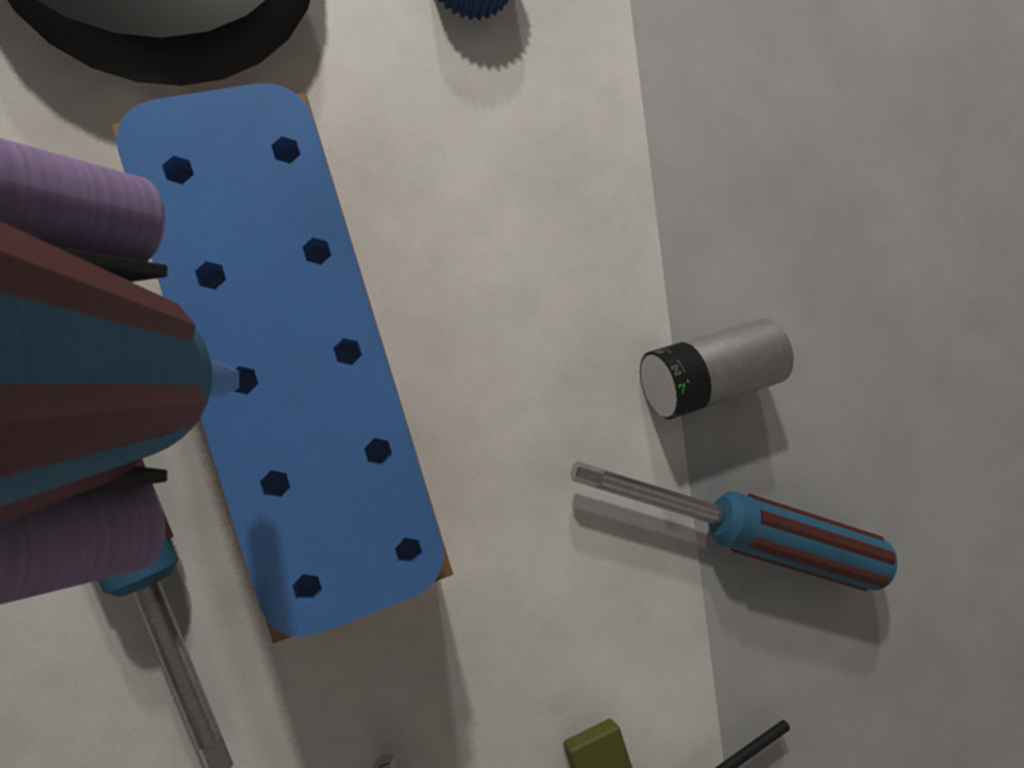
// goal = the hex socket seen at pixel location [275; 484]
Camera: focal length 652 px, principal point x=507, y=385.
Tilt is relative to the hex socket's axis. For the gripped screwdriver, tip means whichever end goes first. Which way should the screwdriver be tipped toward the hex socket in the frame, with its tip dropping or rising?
dropping
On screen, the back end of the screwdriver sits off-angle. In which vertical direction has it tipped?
Down
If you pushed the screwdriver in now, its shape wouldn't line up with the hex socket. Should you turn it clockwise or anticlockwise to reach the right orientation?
Turn it anticlockwise.
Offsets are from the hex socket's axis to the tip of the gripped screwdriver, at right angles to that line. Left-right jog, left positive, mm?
-9.1 mm
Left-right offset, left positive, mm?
9.1 mm
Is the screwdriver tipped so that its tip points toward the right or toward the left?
Its tip points toward the right.
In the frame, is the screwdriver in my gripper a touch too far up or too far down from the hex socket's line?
up
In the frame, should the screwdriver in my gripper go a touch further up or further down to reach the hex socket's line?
down
